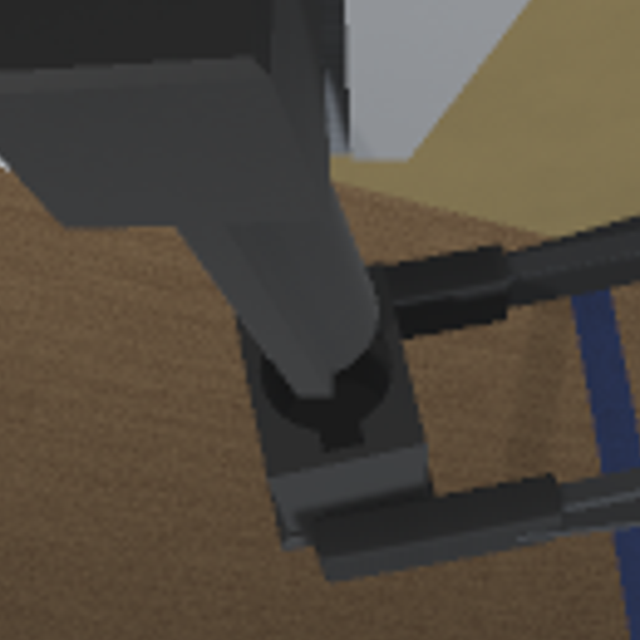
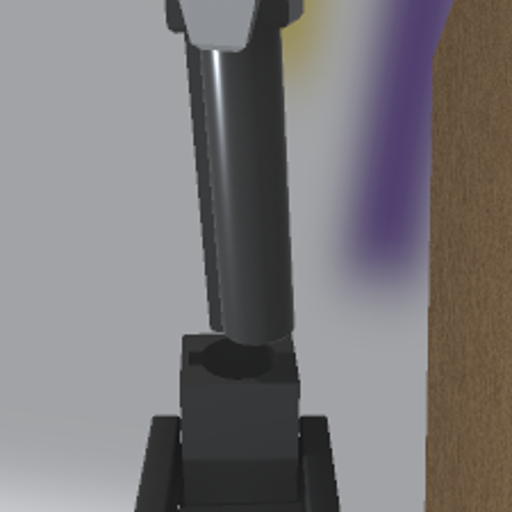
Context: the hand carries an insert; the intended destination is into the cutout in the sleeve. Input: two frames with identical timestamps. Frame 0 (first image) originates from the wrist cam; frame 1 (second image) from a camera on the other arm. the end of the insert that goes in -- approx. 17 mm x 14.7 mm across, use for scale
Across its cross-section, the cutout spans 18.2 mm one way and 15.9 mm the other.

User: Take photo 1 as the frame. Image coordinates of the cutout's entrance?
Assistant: [326, 367]

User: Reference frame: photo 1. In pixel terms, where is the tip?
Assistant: [316, 316]

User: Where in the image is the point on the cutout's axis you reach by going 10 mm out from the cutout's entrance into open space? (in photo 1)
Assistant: [320, 339]

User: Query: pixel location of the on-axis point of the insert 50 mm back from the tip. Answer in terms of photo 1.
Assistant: [228, 153]

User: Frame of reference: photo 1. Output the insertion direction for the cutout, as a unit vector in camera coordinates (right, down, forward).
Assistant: [0.03, 0.49, 0.87]

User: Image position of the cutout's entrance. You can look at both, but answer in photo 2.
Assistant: [238, 357]

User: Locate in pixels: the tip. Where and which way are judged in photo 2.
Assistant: [258, 330]

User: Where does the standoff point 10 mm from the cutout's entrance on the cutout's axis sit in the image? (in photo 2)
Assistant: [238, 315]

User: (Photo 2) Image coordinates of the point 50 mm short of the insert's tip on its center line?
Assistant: [243, 82]

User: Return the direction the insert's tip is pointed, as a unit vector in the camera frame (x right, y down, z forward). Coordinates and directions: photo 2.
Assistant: [0.06, 0.94, 0.35]

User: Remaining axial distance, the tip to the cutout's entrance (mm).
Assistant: 6 mm

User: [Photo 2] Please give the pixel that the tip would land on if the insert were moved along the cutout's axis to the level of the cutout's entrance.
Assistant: [258, 357]

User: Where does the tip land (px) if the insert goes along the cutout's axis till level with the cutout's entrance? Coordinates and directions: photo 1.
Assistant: [320, 335]

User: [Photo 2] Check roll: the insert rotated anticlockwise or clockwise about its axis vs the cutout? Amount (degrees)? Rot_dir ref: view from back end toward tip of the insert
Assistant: clockwise, 12 degrees

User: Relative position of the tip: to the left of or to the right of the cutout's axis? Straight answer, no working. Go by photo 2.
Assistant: right

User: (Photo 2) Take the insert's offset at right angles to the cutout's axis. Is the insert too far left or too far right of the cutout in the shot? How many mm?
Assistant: Right, 4 mm

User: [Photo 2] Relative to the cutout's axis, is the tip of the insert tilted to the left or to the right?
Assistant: right

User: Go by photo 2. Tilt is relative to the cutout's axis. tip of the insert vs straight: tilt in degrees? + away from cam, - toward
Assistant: -5°

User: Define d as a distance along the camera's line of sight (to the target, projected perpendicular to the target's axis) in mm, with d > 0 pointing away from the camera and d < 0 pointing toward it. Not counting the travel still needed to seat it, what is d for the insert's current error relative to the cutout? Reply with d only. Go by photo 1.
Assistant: 4

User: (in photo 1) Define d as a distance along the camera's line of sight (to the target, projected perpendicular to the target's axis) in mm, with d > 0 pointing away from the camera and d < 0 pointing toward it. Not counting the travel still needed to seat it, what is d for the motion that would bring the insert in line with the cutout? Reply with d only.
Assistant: -4
